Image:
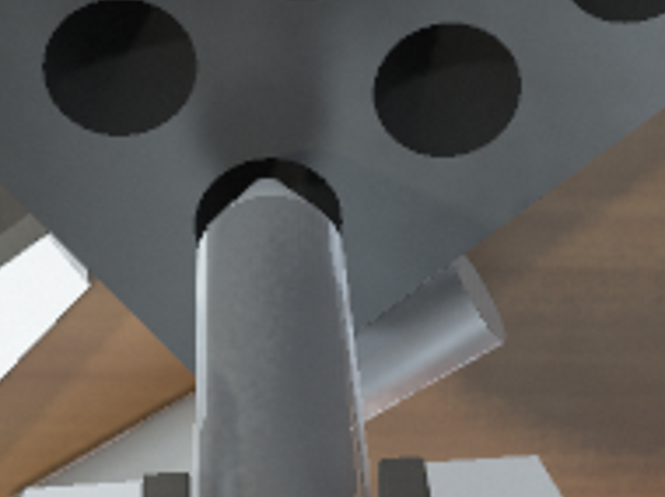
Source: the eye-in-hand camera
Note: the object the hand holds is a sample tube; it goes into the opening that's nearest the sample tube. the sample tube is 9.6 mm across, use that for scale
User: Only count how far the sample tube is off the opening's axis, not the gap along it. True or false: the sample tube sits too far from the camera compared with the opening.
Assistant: False
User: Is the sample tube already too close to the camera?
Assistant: Yes
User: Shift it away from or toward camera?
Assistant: Away
